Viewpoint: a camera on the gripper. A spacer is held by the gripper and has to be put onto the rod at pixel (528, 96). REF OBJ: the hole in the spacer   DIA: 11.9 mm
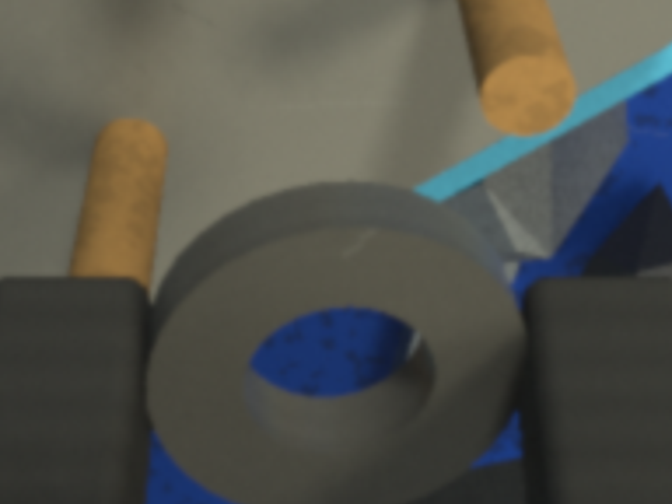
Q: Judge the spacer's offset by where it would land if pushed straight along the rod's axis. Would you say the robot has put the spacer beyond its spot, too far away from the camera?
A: Yes
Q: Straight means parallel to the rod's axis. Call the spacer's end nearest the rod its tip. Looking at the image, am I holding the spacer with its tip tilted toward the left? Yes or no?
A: Yes
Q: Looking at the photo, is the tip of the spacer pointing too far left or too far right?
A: It's pointing too far left.
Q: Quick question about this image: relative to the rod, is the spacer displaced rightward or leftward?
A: It's displaced leftward.
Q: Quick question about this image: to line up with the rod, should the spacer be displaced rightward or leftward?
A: It should be displaced rightward.
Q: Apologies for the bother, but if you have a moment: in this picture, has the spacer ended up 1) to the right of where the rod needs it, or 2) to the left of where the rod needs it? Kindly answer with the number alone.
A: 2
